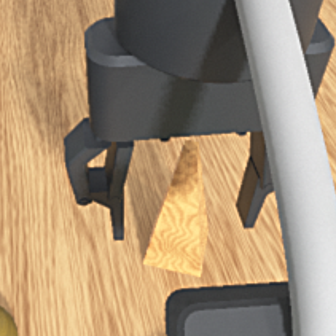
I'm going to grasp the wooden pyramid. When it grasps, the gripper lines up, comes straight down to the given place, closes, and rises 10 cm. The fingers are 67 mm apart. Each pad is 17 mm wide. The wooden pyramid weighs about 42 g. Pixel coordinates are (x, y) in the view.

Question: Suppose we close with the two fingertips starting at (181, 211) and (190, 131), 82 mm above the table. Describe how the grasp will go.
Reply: It's held firmly, and lifts cleanly.
